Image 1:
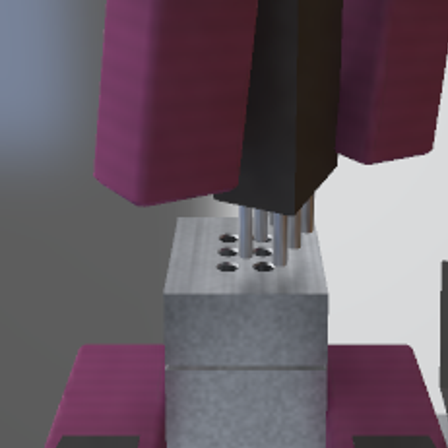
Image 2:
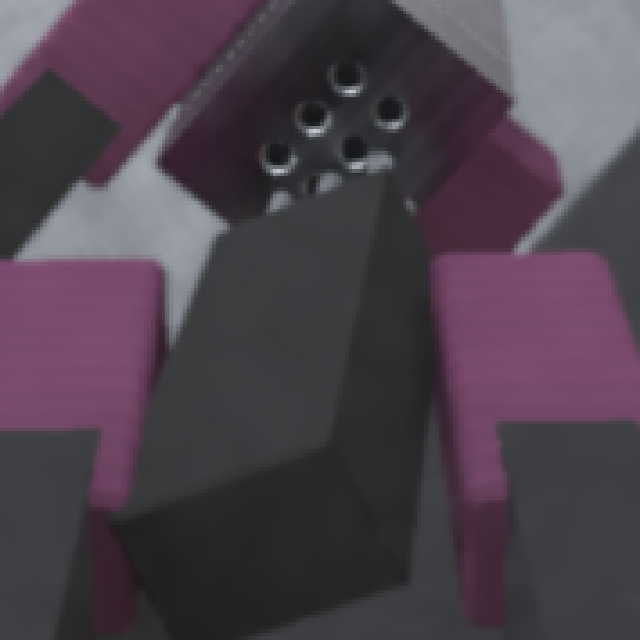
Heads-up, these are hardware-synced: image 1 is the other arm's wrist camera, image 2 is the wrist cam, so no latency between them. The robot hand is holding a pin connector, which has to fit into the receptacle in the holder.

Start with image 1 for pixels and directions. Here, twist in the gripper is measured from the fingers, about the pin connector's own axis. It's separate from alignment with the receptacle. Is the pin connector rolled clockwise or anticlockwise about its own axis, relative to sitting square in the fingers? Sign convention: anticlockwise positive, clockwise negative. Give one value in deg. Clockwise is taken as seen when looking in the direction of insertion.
26
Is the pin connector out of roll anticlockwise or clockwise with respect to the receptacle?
Clockwise
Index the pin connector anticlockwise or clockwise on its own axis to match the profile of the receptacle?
Anticlockwise
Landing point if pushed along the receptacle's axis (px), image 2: (345, 192)
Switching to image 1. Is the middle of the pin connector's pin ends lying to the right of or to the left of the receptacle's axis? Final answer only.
Right
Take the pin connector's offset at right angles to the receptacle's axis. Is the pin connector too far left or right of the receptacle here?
right
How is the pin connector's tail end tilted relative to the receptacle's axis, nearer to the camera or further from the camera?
Nearer
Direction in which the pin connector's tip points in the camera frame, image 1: [0.00, 0.95, 0.31]
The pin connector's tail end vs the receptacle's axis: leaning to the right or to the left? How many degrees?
0 degrees
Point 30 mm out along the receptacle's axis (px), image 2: (296, 362)
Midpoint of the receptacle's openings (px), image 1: (245, 251)
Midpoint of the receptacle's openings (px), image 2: (333, 134)
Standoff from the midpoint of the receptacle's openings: 2.1 mm
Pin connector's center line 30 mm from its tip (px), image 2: (265, 510)
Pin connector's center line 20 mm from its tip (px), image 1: (279, 46)
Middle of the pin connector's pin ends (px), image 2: (343, 205)
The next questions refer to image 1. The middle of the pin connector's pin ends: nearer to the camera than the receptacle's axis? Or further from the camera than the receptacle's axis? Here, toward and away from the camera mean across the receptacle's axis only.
Nearer
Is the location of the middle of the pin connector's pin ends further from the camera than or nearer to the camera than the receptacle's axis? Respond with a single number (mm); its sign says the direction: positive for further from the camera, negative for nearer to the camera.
-2.5
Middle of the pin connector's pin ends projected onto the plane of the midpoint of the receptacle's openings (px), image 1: (277, 262)
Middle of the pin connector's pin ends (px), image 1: (277, 242)
